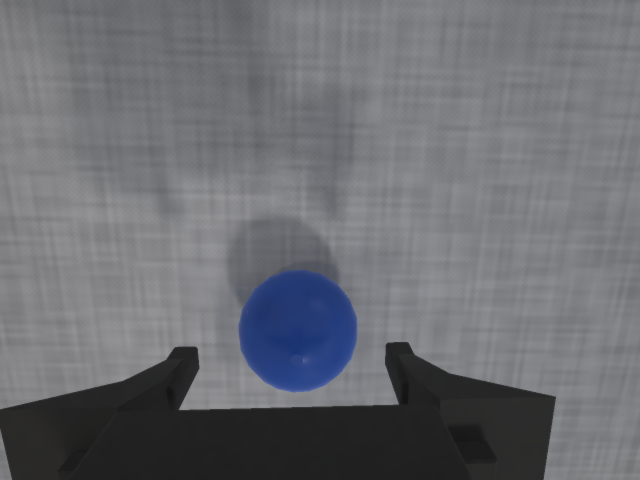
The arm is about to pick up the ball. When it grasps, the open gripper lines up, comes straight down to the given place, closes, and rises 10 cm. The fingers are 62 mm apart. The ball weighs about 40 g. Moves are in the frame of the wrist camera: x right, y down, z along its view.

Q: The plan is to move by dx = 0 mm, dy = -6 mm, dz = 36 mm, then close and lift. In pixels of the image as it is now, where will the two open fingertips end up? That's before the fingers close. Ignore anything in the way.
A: (226, 318) and (371, 316)

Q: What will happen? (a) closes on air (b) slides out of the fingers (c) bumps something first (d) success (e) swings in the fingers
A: d

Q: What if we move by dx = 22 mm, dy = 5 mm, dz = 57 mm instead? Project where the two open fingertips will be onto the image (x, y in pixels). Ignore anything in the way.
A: (282, 332) and (411, 329)

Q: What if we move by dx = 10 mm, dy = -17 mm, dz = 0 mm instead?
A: (230, 306) and (416, 302)

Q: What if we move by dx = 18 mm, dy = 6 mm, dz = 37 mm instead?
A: (267, 345) and (412, 342)

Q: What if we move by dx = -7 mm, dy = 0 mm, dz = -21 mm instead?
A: (151, 380) and (374, 375)

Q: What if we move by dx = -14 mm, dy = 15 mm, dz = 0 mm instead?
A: (158, 403) and (344, 399)

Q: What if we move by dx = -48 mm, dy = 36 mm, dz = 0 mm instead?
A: (53, 465) and (240, 460)
